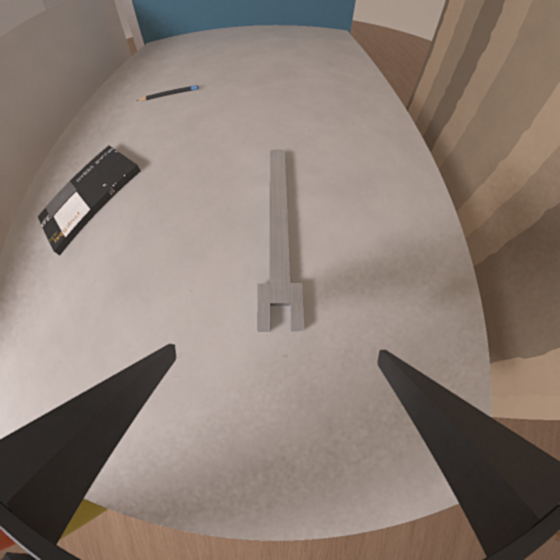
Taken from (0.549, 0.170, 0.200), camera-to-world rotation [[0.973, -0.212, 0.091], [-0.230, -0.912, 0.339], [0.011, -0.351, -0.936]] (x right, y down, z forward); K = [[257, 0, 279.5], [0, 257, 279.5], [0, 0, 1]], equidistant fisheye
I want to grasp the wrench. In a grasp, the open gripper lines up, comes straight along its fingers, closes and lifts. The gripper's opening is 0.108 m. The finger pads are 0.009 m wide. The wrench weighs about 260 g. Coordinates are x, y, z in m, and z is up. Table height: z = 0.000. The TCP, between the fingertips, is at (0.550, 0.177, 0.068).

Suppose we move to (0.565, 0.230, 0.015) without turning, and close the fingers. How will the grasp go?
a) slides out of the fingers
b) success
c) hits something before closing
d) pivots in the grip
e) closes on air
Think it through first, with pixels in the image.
Open fingertips: (211, 286) and (349, 290)
Their height above the table: 0.015 m
Way in: clear.
Between the pads: nothing. They close 0.003 m short of it.
Answer: e

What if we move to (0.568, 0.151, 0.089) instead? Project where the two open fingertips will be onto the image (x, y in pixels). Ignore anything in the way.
(204, 397) and (438, 391)

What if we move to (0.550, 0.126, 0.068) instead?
(195, 444) and (399, 442)
